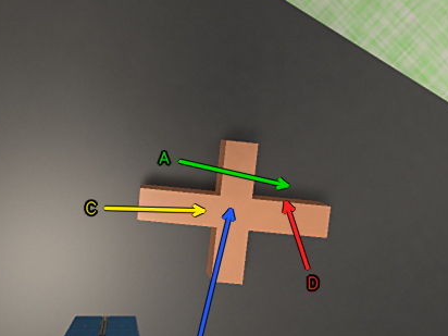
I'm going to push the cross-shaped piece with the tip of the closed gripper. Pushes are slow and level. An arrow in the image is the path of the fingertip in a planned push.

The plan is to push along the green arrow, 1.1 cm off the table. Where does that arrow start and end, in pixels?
From [180, 161] to [287, 185]

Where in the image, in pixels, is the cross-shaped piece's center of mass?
[231, 210]

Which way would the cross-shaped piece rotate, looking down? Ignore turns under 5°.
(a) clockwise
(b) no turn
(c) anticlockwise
a
